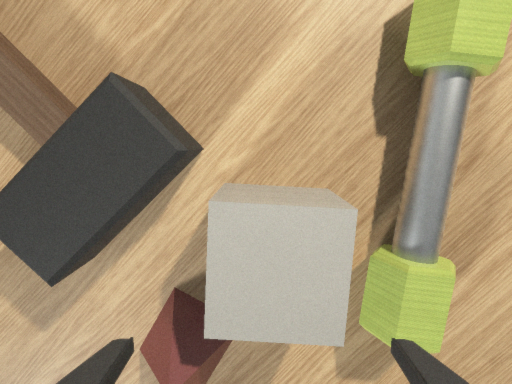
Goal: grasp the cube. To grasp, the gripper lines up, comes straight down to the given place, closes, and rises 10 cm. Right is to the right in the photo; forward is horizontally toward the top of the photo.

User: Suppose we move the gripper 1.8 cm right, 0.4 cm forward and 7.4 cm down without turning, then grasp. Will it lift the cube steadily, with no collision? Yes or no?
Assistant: No
